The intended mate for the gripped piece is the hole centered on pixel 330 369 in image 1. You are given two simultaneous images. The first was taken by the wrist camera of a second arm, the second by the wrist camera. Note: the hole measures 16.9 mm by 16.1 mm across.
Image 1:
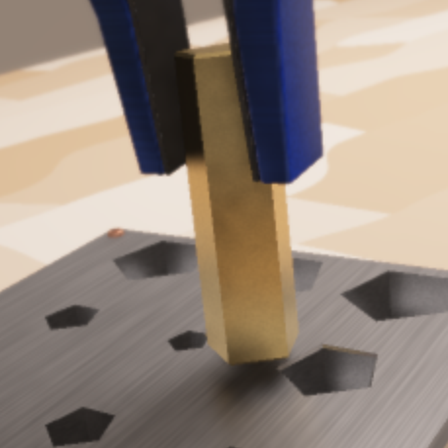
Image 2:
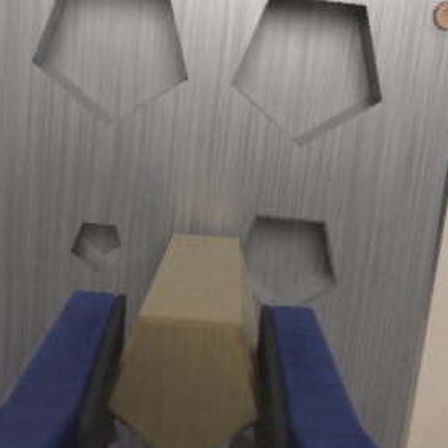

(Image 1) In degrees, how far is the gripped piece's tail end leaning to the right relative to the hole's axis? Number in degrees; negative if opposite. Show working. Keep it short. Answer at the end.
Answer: Tip at (255, 347)
50 mm back along its center line: (225, 63)
If it were straight, that would be at (220, 67)
The difference has a component of 3.8 px to the right
At about 6.24 px/mm, that's 3.8 / 6.24 = 0.6 mm
Its tail end leans asin(0.6 / 50) = 1° that way, so its tip points to the left
Answer: 1
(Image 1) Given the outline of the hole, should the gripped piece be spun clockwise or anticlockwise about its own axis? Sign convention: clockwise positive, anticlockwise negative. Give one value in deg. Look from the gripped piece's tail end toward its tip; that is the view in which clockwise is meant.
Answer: 1
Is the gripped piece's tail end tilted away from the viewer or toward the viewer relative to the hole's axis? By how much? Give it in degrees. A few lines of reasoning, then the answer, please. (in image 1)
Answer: If it were straight, the gripped piece would be seen about 62° from end-on
It's seen about 66° from end-on
Its tail end leans 66 - 62 = 4° away from the viewer, so its tip points toward the viewer
Answer: Away, 4°
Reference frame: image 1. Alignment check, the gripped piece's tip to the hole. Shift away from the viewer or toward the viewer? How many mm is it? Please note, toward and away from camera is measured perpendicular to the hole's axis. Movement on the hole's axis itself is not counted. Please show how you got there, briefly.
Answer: Image 1: tip at (255, 347), hole at (330, 369)
Image 2: tip at (203, 279), hole at (285, 263)
Let g be the gap along the axis, d the offset away from image 1's camera, and s the offset to the right in image 1
s ≈ -12.6 mm
In image 1 it looks 4.8 mm out along the axis: 0.87 g + 0.5 d + 0.02 s = 4.8
In image 2 it looks -1.5 mm out along the axis: 0.27 g - 0.95 d - 0.15 s = -1.5
Solving: g = 3.2 mm, d = 4.5 mm
Answer: Toward, 4.5 mm
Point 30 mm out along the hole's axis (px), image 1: (315, 206)
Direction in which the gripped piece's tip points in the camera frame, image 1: [0.10, 0.96, 0.27]
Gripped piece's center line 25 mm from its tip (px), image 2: (196, 319)
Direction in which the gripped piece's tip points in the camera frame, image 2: [-0.03, -0.18, 0.98]
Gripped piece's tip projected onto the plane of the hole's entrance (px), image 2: (203, 273)
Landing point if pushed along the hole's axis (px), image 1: (257, 363)
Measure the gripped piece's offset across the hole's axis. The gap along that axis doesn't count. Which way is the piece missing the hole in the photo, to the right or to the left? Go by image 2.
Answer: It's missing it to the left.
